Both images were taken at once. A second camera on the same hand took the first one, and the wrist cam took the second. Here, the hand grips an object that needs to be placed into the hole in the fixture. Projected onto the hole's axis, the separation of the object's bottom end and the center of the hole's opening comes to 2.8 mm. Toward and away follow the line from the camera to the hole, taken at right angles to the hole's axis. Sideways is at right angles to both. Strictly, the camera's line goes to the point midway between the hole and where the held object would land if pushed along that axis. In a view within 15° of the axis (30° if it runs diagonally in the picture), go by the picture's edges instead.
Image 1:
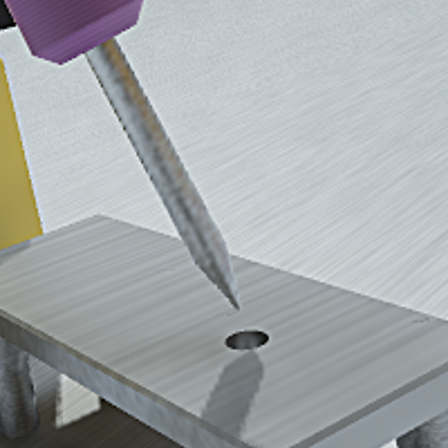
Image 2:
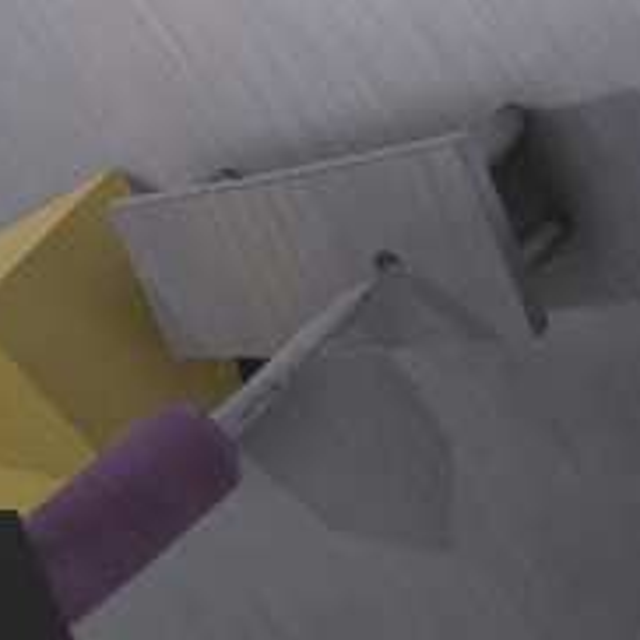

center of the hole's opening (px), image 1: [246, 340]
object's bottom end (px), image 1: [239, 308]
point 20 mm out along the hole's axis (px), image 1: [196, 113]
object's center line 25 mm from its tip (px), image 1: [103, 53]
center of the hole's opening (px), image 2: [388, 266]
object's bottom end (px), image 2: [376, 278]
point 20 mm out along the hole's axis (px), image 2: [280, 357]
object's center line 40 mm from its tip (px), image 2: [112, 519]
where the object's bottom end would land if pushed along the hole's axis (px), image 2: [389, 266]
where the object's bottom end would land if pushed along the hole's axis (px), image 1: [246, 340]
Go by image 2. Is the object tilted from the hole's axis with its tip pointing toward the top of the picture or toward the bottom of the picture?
up
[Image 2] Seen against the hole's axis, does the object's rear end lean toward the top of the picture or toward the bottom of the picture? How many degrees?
down, 4°
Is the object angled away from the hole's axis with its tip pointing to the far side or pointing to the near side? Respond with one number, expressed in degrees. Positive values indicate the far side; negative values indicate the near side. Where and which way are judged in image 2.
-18
